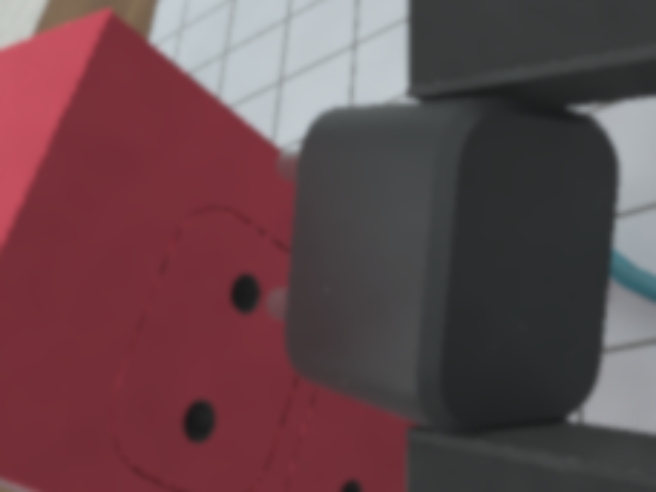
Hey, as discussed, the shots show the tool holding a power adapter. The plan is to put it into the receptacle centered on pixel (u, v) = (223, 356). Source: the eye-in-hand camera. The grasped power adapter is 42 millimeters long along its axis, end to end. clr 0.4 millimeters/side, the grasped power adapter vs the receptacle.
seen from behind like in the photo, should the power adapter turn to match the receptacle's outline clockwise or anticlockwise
clockwise

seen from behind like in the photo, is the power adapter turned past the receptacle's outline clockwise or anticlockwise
anticlockwise

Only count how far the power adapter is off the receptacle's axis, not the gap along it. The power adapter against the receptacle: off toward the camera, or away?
away

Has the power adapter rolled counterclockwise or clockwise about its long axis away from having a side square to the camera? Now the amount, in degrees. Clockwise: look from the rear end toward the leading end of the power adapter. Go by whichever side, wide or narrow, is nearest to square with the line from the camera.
counterclockwise, 5°

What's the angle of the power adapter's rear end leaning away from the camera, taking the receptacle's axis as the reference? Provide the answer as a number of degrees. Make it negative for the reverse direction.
-9

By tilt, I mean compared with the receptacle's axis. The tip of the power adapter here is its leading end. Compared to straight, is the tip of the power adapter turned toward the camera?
No

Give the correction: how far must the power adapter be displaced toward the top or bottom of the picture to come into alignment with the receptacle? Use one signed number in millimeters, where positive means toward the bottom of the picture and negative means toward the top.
+17.2 mm

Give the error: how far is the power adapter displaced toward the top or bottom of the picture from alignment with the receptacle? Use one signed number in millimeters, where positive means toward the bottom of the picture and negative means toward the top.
-17.2 mm

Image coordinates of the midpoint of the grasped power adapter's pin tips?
(282, 234)

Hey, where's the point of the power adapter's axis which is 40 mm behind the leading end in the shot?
(520, 269)

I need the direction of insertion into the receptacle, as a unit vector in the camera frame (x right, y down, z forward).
[-0.63, 0.02, 0.77]

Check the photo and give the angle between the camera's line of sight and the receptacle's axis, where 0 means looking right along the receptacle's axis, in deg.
42°

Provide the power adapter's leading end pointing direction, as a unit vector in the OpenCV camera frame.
[-0.49, -0.09, 0.87]

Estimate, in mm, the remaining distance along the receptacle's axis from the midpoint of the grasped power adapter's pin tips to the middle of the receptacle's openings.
5.9 mm

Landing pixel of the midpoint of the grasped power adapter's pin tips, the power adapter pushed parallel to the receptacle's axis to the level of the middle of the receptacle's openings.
(252, 234)
